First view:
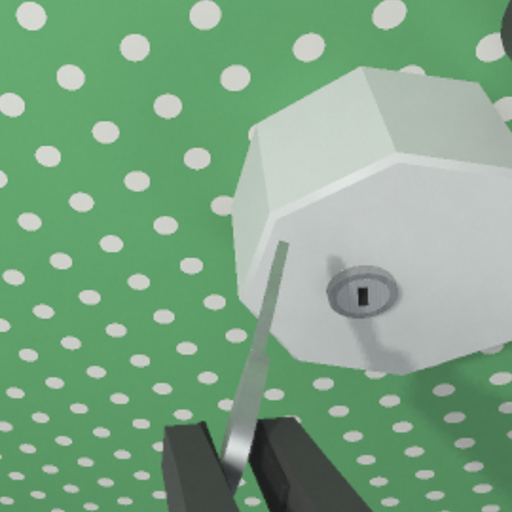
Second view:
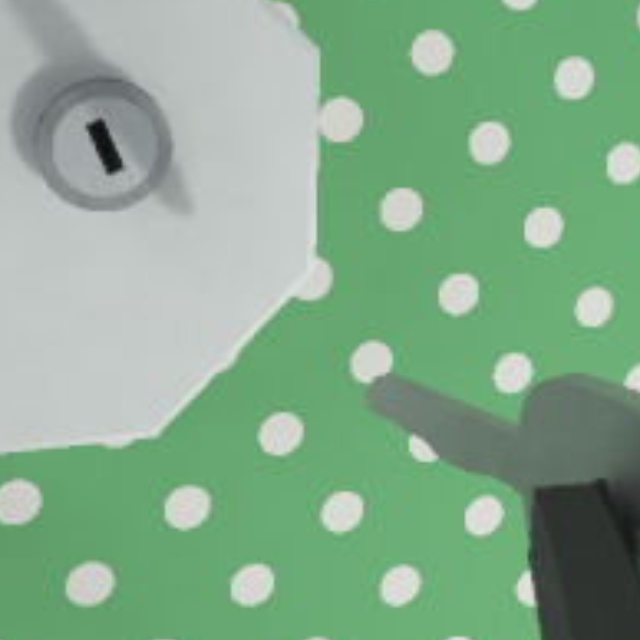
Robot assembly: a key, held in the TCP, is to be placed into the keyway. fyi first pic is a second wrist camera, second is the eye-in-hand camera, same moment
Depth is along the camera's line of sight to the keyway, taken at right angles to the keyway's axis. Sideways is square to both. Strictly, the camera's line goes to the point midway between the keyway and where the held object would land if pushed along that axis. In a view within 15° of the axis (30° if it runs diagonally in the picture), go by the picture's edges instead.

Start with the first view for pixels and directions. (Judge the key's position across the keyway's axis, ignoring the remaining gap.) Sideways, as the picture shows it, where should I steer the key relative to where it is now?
Further right
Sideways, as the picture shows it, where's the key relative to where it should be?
Too far left
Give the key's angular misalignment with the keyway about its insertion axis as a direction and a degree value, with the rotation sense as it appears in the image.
clockwise 19 deg
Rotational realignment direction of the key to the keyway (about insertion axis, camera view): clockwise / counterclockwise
counterclockwise
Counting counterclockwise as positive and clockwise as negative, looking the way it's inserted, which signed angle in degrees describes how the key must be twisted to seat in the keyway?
19°
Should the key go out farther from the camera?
Yes
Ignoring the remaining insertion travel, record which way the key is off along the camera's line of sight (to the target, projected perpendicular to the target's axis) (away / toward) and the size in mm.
Toward, 41 mm
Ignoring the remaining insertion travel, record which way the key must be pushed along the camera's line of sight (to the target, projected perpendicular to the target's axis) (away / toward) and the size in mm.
Away, 41 mm
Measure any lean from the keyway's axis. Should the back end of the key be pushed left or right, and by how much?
Right, 16°
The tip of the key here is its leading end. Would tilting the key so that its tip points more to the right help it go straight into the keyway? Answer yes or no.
no
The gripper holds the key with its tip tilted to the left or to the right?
The tip is tilted to the right.
